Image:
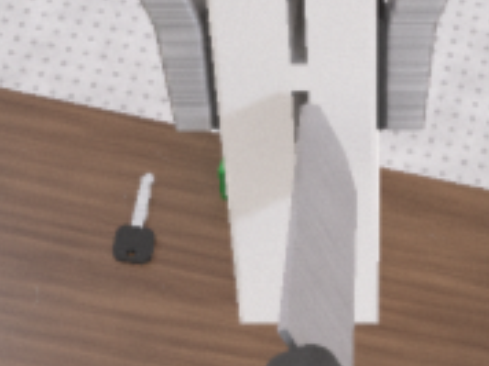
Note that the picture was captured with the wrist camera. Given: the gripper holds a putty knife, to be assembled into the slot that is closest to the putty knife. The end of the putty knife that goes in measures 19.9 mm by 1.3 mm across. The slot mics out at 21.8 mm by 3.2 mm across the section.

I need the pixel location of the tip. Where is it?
[331, 129]

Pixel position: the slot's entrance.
[303, 144]

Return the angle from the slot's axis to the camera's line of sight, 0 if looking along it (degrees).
29.9 deg

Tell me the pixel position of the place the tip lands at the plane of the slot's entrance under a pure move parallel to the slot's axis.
[331, 123]

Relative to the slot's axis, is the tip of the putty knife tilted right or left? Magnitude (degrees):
0.0 deg

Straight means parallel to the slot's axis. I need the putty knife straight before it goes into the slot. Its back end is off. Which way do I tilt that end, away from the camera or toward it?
Away from the camera.

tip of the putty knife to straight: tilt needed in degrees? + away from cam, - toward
-1.8°

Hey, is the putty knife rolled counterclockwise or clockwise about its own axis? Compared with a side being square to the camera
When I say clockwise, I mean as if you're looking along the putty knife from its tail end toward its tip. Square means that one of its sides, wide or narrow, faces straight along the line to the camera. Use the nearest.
counterclockwise

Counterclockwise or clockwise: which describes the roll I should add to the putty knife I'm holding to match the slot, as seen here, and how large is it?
Clockwise, 25.3°.

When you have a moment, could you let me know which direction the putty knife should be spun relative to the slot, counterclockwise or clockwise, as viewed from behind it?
Clockwise

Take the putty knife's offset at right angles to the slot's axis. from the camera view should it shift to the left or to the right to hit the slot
to the left

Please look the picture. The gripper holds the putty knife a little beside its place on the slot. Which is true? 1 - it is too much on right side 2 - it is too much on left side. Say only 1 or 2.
1

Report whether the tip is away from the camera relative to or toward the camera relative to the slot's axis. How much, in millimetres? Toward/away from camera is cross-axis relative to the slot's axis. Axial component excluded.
toward, 5 mm
